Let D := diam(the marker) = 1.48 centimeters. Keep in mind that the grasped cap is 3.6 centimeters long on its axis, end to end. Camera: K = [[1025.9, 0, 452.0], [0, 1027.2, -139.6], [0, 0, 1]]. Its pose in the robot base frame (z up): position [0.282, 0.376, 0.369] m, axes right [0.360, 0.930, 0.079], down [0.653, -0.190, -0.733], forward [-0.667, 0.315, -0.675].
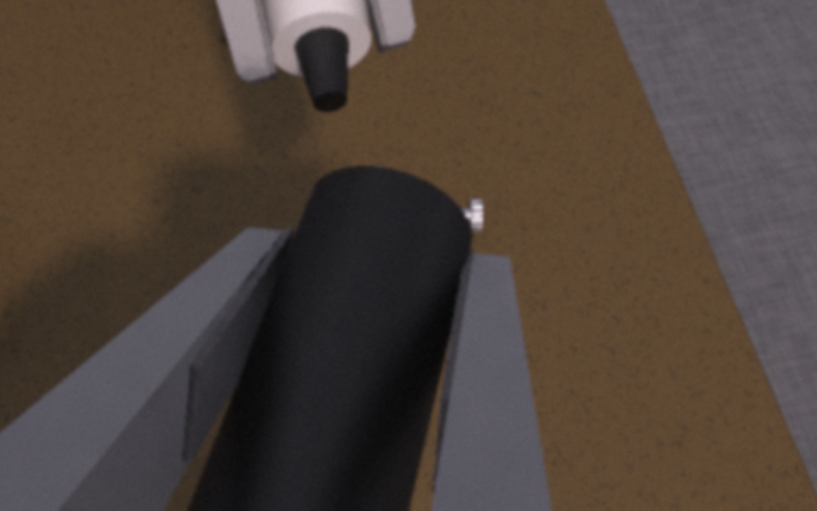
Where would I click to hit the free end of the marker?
(330, 102)
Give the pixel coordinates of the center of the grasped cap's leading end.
(391, 217)
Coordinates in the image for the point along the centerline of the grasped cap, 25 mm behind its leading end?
(318, 453)
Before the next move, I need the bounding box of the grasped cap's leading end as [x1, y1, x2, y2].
[311, 163, 473, 267]
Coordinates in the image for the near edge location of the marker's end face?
(328, 91)
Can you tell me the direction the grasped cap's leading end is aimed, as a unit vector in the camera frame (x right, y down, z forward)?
[0.22, -0.59, 0.78]
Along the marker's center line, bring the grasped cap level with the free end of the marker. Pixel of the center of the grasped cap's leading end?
(364, 72)
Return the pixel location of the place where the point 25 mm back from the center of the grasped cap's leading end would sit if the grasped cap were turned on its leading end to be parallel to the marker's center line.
(436, 461)
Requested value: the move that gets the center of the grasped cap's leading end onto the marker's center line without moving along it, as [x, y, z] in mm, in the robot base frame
[-0.5, -4.3, -5.0]
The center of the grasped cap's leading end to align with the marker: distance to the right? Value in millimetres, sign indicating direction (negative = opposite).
-4.8
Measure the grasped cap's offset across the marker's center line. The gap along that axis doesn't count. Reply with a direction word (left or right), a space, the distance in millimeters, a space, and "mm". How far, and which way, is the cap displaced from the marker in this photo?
right 4.8 mm
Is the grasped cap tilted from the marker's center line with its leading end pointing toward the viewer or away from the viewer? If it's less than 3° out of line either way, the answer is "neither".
Away
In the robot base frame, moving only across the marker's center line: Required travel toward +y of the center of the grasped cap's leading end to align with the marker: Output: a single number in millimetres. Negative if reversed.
-4.3
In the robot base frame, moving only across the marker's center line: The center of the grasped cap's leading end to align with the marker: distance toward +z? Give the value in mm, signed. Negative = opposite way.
-5.0
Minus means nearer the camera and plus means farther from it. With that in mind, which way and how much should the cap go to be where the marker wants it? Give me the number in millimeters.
+4.5 mm
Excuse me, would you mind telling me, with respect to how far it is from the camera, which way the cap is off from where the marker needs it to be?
Too near the camera
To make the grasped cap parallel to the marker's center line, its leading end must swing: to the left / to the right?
Left
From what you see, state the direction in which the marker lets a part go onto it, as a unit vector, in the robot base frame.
[-0.99, 0.16, -0.04]
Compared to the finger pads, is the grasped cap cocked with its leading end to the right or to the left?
Right
